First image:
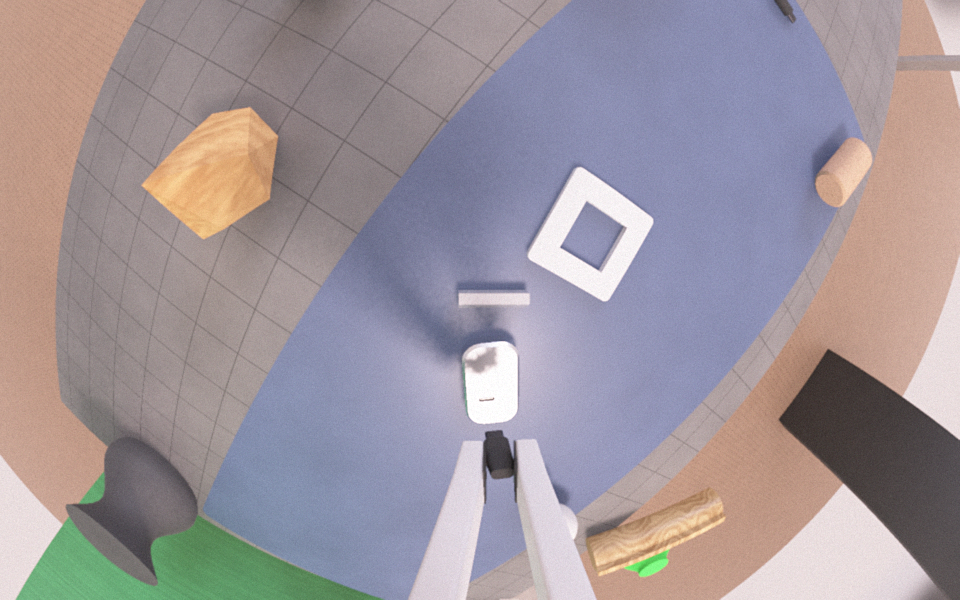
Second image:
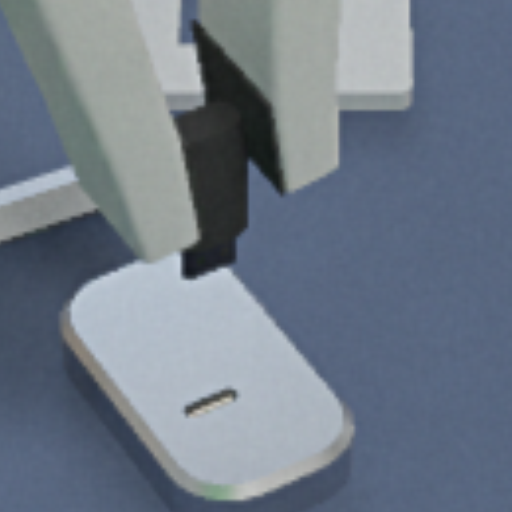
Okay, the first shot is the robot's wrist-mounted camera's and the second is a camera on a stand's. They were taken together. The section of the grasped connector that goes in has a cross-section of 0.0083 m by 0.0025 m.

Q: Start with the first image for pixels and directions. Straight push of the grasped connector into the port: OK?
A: Yes. It's lined up and straight, so slide it straight in.
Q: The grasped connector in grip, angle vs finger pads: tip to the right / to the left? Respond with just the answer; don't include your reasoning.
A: left
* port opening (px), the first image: [486, 399]
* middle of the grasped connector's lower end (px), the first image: [493, 432]
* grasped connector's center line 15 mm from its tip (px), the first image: [498, 454]
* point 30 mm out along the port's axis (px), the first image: [494, 436]
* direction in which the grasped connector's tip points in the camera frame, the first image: [-0.10, -0.32, 0.94]
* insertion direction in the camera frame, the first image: [-0.10, -0.33, 0.94]
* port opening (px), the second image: [211, 402]
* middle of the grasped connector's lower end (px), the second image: [208, 267]
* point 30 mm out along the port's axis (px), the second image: [208, 251]
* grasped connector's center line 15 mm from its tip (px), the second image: [206, 187]
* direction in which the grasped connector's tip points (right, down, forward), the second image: [0.03, 0.72, 0.69]
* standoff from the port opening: 26.8 mm
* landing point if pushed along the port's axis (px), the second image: [210, 402]
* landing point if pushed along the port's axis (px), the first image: [486, 399]
